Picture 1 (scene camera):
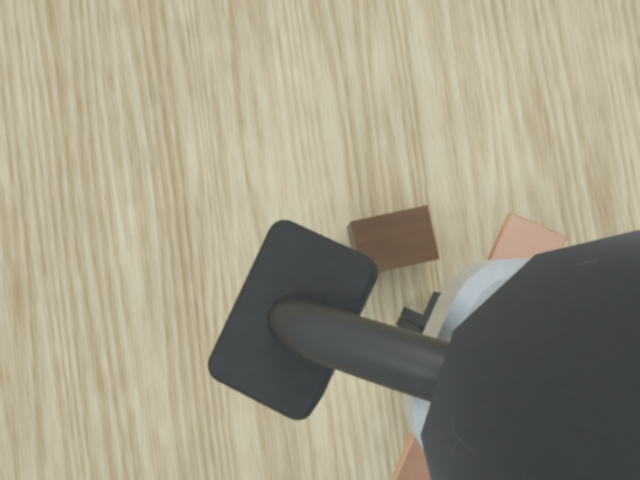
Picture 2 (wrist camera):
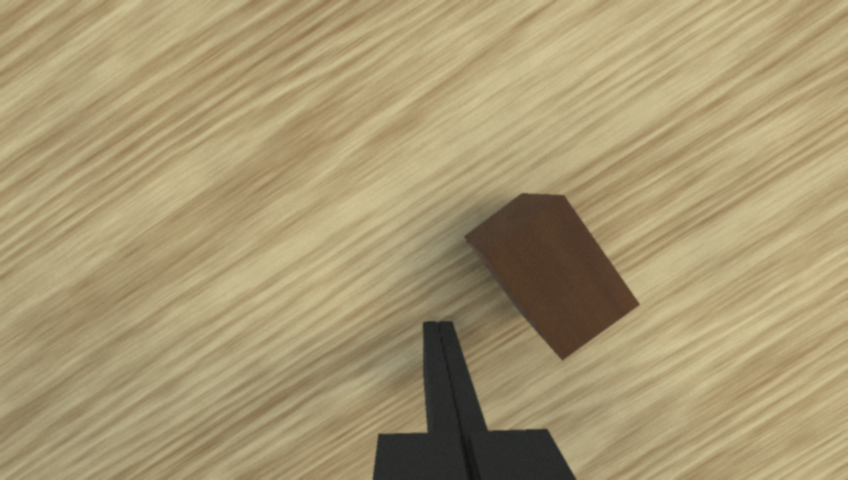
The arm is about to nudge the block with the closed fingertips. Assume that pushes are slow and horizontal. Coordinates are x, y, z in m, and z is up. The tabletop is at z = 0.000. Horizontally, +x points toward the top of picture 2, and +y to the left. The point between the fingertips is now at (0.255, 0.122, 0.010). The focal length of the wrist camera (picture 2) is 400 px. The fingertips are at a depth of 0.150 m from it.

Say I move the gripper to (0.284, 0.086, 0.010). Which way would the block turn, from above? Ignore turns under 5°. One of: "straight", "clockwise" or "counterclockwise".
counterclockwise

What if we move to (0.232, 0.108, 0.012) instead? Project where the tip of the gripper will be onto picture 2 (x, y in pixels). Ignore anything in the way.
(475, 409)
